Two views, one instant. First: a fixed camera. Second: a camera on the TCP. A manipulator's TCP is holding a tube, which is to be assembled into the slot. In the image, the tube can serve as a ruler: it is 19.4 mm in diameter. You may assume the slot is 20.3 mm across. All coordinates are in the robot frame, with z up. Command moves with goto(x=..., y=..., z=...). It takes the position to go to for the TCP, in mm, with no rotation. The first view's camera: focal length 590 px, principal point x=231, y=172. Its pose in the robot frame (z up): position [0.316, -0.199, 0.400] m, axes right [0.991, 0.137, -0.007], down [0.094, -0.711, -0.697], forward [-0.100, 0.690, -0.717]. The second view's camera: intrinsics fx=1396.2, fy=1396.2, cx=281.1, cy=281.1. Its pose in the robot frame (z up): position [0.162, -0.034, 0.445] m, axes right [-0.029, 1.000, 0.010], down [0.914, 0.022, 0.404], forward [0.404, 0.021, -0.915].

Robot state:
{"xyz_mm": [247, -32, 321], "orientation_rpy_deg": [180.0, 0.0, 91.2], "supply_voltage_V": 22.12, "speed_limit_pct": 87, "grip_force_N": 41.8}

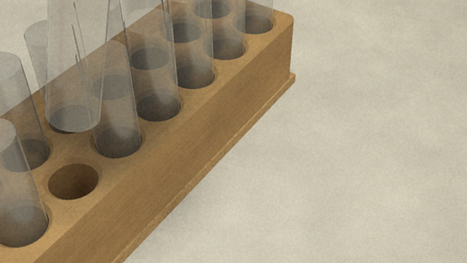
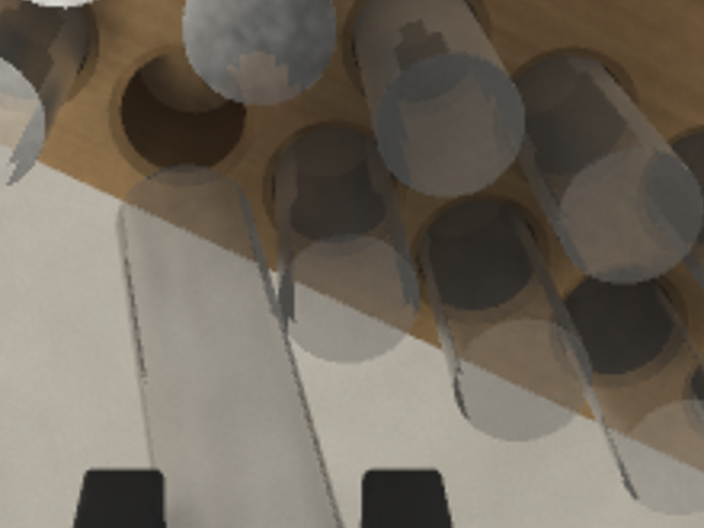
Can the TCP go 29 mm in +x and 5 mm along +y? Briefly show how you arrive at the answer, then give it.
Now at [247, -32, 321]
Move by [29, 5, 0]
x: 247 + 29 = 276
y: -32 + 5 = -27
z: 321 + 0 = 321
Answer: goto(x=276, y=-27, z=321)
